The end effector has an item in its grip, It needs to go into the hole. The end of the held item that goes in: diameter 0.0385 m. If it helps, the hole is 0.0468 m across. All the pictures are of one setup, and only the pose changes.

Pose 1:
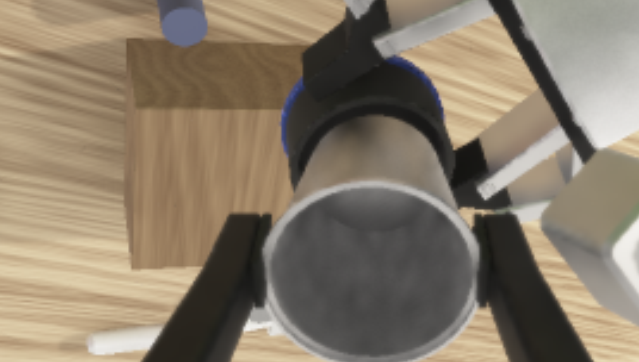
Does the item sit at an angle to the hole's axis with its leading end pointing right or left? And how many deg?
right, 7°
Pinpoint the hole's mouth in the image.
(373, 170)
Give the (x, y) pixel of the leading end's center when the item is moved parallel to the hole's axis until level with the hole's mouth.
(369, 153)
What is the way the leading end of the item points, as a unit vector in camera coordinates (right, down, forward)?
[0.00, -0.52, 0.85]

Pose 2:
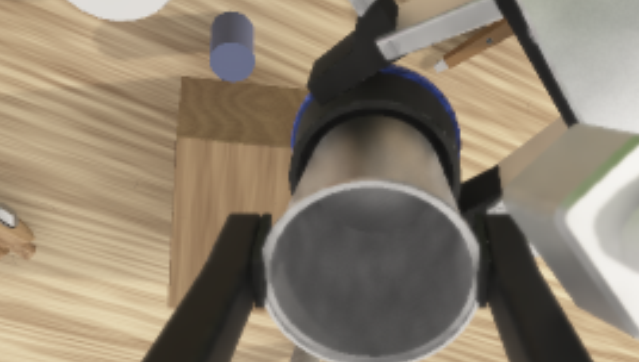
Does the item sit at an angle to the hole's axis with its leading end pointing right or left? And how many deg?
0°
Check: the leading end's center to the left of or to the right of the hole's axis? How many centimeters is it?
left, 0.02 cm
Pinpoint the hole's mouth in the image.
(375, 181)
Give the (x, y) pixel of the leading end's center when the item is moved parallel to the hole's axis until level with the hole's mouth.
(374, 173)
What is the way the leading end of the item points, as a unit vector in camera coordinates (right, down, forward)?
[0.00, -0.52, 0.85]
